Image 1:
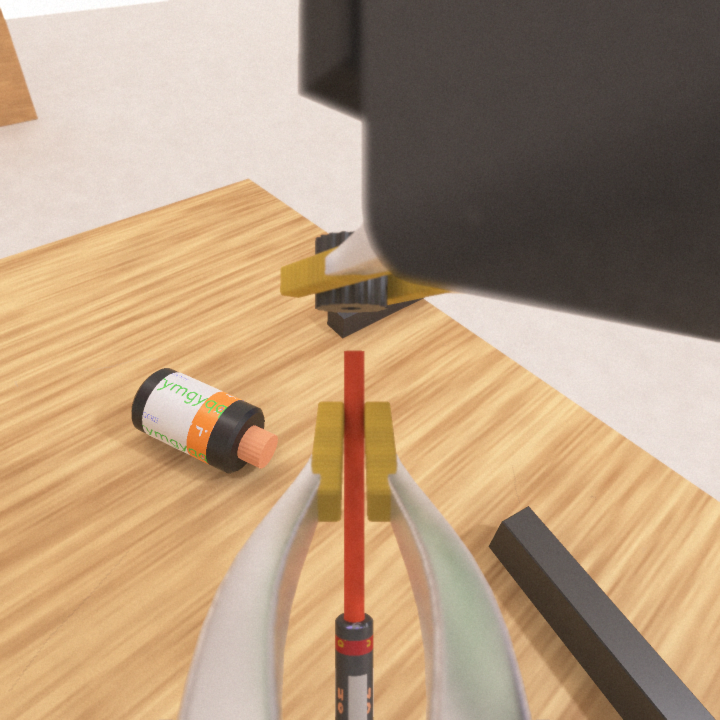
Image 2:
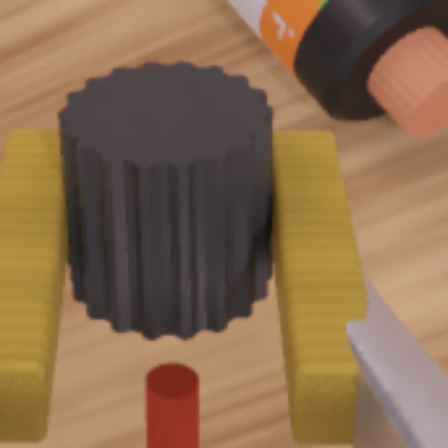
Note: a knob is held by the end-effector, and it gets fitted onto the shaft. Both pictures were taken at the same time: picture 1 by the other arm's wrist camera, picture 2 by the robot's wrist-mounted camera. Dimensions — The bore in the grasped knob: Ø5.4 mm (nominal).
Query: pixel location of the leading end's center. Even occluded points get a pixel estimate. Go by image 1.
[351, 308]

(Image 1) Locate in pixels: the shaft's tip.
[354, 351]

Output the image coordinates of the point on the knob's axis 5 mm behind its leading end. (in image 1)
[351, 289]

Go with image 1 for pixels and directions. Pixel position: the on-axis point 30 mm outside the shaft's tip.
[354, 235]

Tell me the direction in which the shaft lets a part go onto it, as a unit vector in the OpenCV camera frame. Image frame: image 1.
[0.00, 1.00, -0.06]

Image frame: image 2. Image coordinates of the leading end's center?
[170, 276]

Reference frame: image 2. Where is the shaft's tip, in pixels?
[172, 380]

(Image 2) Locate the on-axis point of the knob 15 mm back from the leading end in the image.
[166, 136]

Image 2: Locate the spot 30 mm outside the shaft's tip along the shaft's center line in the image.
[168, 102]

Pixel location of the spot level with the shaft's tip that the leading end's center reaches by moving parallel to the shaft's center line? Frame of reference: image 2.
[171, 372]

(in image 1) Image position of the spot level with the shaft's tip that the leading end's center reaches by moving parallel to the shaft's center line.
[351, 351]

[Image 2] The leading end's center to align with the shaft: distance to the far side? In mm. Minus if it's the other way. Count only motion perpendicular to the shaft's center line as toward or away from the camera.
-1.2

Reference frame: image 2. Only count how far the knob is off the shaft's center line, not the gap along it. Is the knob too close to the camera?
No.

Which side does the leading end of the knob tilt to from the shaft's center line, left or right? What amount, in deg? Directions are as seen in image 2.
Right, 1.0°
